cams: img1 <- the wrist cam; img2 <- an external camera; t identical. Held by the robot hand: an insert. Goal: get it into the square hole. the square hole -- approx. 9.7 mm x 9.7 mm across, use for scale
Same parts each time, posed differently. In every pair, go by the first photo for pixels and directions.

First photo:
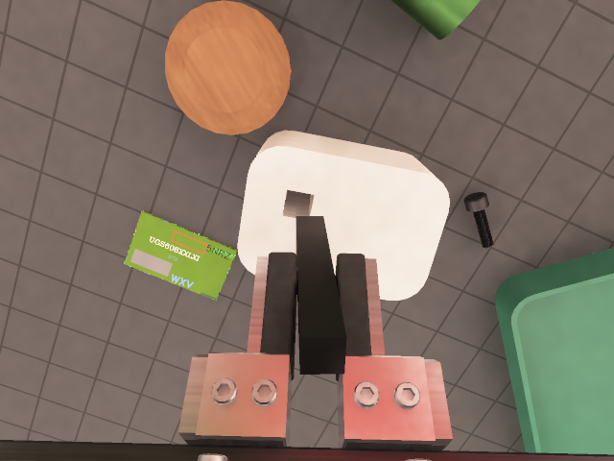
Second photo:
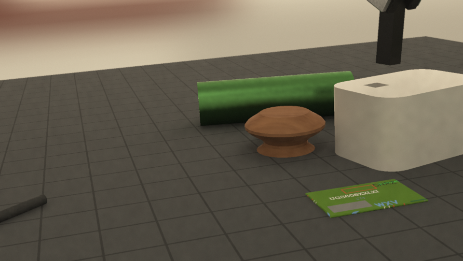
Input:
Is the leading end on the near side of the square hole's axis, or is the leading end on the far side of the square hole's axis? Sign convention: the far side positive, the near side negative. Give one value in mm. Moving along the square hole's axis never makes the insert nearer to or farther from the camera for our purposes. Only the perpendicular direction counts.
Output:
4.2

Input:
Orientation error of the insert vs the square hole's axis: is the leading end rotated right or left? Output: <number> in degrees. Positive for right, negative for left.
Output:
-3

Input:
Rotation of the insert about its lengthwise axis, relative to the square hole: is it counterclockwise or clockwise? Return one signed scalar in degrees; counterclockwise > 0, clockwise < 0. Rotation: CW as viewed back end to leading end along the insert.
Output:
10

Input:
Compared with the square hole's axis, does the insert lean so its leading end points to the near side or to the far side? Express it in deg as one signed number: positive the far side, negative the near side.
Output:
-3

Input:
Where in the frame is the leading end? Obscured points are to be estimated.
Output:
(309, 228)

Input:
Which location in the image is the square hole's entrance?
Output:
(298, 205)

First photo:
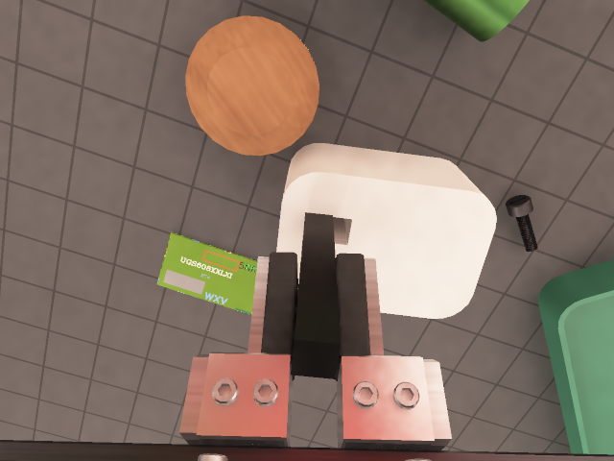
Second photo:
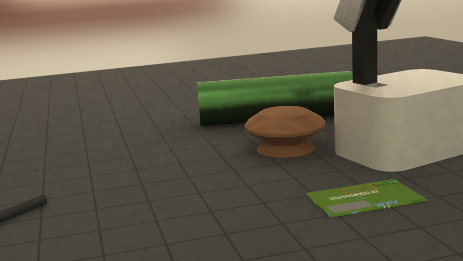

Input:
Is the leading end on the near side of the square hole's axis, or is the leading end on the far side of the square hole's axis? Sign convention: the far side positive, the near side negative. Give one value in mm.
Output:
-2.7

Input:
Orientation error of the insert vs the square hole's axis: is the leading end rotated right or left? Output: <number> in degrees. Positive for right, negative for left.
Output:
0

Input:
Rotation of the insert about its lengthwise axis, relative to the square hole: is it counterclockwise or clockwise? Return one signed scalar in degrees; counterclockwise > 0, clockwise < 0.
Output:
1

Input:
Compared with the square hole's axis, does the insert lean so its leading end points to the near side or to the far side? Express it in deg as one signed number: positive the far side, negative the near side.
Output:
0

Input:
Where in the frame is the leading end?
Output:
(317, 226)

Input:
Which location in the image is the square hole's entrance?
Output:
(335, 230)

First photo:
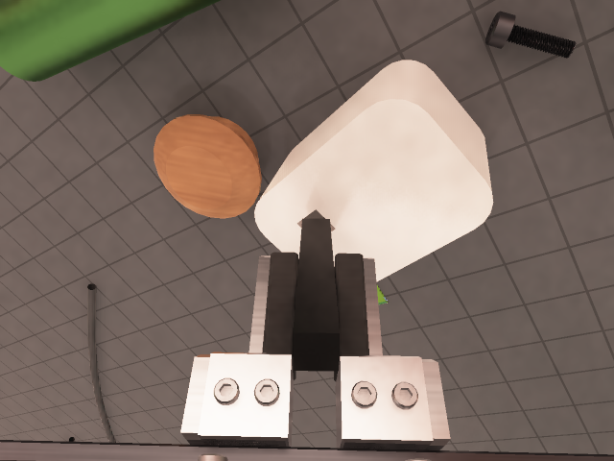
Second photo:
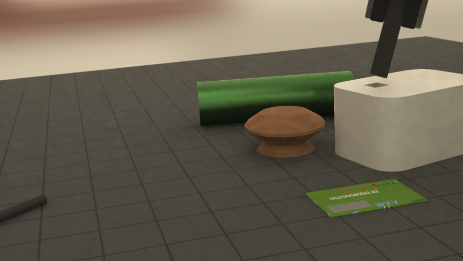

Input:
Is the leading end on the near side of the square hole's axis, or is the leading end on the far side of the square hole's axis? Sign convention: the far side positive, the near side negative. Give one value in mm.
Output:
-1.5

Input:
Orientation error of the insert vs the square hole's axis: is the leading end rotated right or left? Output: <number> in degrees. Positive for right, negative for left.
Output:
-8

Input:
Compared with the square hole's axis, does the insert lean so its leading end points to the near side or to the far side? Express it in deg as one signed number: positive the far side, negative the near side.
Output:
18

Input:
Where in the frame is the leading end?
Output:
(316, 231)

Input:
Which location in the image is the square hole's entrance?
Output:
(316, 226)

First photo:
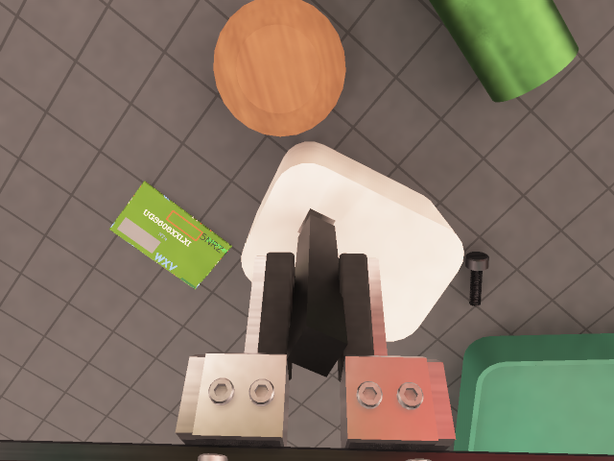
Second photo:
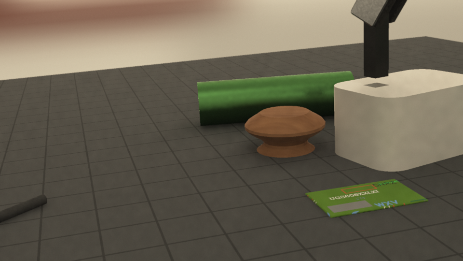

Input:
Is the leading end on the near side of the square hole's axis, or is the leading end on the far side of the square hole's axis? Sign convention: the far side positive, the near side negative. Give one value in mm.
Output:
-0.1

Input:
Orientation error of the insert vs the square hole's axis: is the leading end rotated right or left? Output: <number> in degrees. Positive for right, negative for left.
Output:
0

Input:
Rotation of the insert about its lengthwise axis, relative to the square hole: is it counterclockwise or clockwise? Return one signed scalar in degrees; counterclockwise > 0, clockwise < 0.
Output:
0

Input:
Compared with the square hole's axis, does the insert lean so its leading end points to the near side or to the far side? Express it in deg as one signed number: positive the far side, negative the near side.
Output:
0

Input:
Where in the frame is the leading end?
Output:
(316, 231)

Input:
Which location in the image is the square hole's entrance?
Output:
(316, 226)
